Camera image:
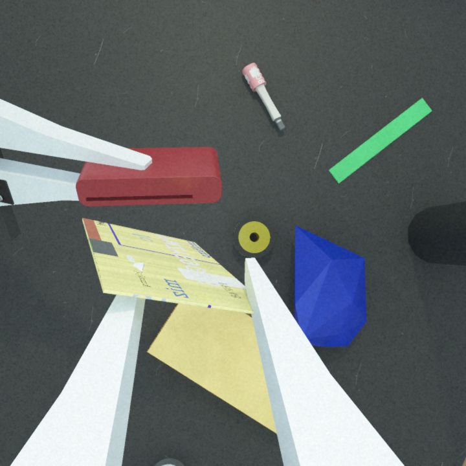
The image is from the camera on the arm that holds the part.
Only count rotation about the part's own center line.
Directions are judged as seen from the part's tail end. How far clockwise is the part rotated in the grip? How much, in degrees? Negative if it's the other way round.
19
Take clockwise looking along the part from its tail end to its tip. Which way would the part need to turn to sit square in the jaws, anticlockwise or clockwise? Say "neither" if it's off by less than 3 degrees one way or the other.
Anticlockwise
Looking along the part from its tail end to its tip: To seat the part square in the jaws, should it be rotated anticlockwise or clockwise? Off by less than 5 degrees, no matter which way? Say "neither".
Anticlockwise
